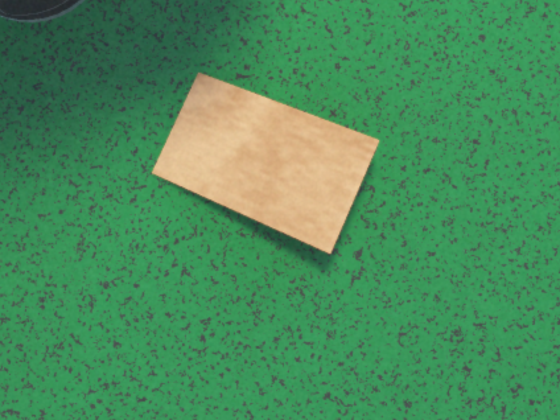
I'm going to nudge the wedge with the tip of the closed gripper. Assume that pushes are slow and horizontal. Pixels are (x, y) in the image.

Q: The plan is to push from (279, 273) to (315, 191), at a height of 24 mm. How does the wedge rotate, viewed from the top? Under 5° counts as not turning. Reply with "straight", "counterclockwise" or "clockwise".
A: counterclockwise
